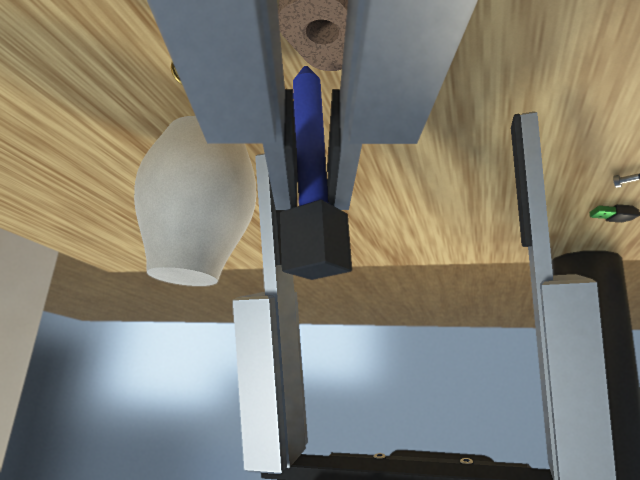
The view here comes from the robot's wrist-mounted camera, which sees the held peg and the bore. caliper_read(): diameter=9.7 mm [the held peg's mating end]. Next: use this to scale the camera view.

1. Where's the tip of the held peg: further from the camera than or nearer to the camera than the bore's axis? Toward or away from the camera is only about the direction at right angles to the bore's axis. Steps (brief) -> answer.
Leading end at [305, 67], bore at [322, 34]
Gap along the axis ≈ 10.8 mm
Pushed straight in, it lands at [308, 43]
Its miss has a component of 10.1 px further from the camera
Scale that way ≈ 2.02 px/mm
Offset = 10.1 / 2.02 = 5.0 mm
=> Further

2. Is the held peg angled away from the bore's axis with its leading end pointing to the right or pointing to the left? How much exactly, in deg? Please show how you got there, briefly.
Leading end at [305, 67]
50 mm back along its center line: [313, 197]
If it were straight, that would be at [293, 195]
The difference has a component of 20.1 px to the right
At about 3.11 px/mm, that's 20.1 / 3.11 = 6.5 mm
Its tail end leans asin(6.5 / 50) = 7° that way, so its leading end points to the left
=> Left, 7 deg

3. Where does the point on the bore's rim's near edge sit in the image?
[323, 22]

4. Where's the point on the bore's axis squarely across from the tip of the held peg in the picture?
[320, 59]

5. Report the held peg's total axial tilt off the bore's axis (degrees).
8 deg
